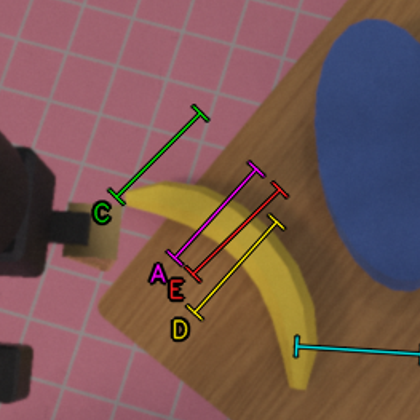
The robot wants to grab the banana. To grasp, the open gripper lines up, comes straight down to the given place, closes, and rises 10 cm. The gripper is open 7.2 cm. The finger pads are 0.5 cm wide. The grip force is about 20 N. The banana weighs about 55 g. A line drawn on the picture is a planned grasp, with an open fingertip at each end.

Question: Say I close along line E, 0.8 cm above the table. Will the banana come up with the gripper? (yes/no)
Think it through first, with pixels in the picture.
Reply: Open fingertips: (193, 274) and (279, 189)
Way in: clear.
The fingers overlap it by 1.5 cm from their tips.
Width at the pads: 2.6 cm
Once gripped, the pads press on it head-on.
Weight: about 55 g
Center of mass: (245, 257), 1.7 cm horizontally from the middle of where it's gripped
The pads can hold that.
Answer: yes
